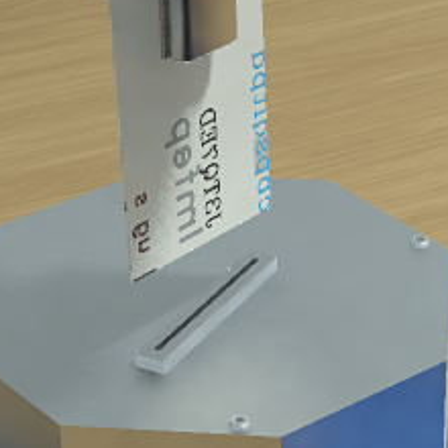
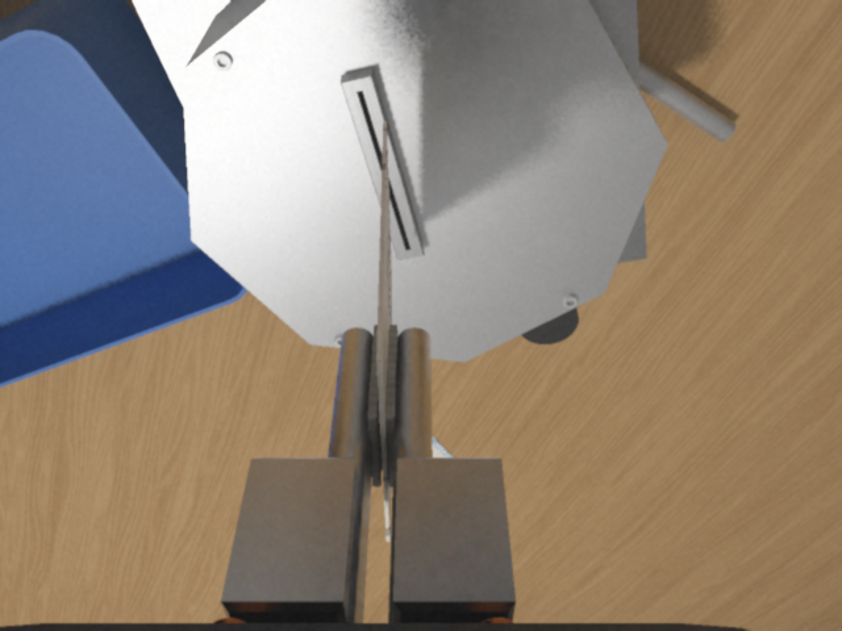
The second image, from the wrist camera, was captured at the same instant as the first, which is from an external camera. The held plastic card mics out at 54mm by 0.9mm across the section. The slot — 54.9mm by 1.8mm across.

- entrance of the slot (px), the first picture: (208, 302)
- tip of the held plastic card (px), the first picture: (202, 244)
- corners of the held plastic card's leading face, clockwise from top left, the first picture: (134, 280), (264, 208), (267, 209), (136, 281)
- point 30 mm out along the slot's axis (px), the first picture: (205, 207)
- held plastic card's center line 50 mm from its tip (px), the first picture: (192, 75)
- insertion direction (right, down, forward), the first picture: [-0.01, 0.82, 0.57]
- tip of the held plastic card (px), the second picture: (388, 211)
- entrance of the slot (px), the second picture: (385, 177)
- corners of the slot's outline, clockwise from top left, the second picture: (357, 93), (363, 92), (410, 248), (405, 249)
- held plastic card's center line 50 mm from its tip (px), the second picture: (386, 333)
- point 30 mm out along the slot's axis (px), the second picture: (381, 236)
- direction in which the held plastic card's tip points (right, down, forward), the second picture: [-0.03, -0.66, 0.75]
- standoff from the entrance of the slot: 18 mm
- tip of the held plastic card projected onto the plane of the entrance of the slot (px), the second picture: (390, 176)
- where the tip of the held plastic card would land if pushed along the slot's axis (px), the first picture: (204, 301)

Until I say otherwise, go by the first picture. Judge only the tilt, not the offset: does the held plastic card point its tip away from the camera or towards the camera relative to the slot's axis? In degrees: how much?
towards, 0.6°

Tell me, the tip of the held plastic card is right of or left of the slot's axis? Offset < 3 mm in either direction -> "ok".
ok

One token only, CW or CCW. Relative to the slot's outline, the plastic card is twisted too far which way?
CW

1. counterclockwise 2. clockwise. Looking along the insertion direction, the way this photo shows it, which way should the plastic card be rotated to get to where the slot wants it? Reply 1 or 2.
1

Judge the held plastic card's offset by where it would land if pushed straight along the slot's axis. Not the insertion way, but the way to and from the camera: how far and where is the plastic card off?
1 mm too far from the camera

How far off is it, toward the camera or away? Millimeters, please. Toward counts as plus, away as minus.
-1 mm

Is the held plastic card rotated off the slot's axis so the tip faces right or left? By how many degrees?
right, 1.4°
